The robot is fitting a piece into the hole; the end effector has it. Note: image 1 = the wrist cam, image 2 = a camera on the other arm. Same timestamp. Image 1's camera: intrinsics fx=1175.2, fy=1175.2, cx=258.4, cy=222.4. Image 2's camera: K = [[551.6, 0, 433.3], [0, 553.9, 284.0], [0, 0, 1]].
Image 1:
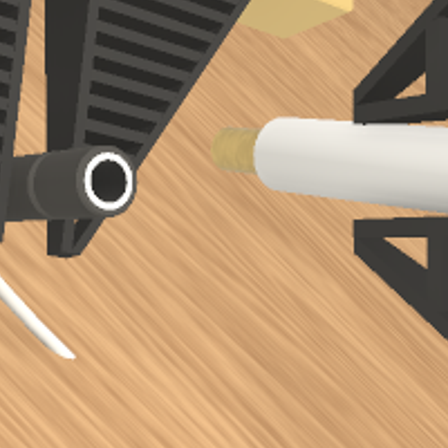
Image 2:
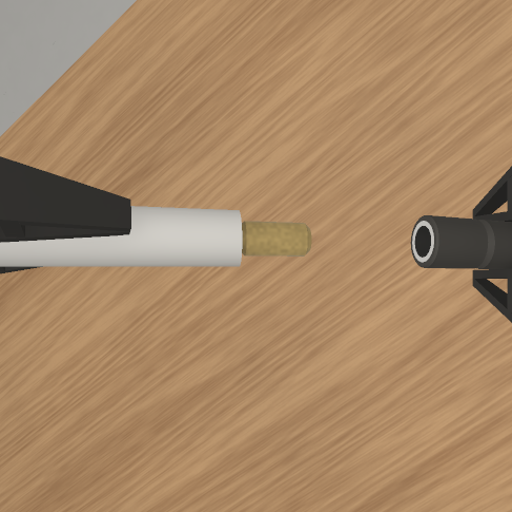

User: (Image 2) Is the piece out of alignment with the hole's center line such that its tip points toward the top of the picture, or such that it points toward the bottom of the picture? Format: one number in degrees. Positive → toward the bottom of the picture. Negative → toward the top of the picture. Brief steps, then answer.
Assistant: Tip at (309, 239)
20 mm back along its center line: (175, 237)
If it were straight, that would be at (177, 233)
The difference has a component of 3.6 px toward the bottom of the picture
At about 6.8 px/mm, that's 3.6 / 6.8 = 0.5 mm
Its back end leans asin(0.5 / 20) = 1° that way, so its tip points toward the top of the picture
So: -1

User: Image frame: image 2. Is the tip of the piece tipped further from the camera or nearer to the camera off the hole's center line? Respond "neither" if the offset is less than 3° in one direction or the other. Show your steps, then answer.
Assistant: Tip at (309, 239)
20 mm back along its center line: (175, 237)
If it were straight, that would be at (177, 233)
The difference has a component of 2.5 px further from the camera
At about 1.0 px/mm, that's 2.5 / 1.0 = 2.5 mm
Its back end leans asin(2.5 / 20) = 7° that way, so its tip points nearer to the camera
So: Nearer

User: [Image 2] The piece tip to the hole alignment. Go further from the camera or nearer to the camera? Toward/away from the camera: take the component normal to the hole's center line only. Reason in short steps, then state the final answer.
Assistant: Image 2: tip at (309, 239), hole at (423, 241)
Image 1: tip at (224, 148), hole at (108, 181)
Let g be the gap along the axis, d the offset away from image 2's camera, and s the offset downward in image 2
s ≈ 0.6 mm
In image 2 it looks 18.9 mm out along the axis: 0.85 g + 0.52 d = 18.9
In image 1 it looks -2.9 mm across the axis (down is positive): 0.94 d + 0.33 s = -2.9
Solving: g = 24.3 mm, d = -3.3 mm
So: Further
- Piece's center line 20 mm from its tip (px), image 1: (334, 159)
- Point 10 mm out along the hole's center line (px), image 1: (150, 177)
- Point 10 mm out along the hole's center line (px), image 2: (376, 239)
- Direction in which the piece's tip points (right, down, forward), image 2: [0.90, -0.02, 0.43]
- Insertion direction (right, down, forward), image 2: [0.84, 0.00, 0.54]
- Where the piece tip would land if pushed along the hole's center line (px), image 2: (431, 245)
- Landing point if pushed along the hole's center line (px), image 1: (117, 160)

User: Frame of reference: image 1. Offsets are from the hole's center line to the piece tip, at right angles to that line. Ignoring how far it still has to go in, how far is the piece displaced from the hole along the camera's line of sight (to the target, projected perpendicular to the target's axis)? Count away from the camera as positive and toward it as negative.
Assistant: +1.7 mm

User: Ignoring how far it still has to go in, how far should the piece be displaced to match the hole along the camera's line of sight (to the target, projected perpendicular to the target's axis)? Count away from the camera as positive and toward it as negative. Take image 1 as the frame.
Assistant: -1.7 mm
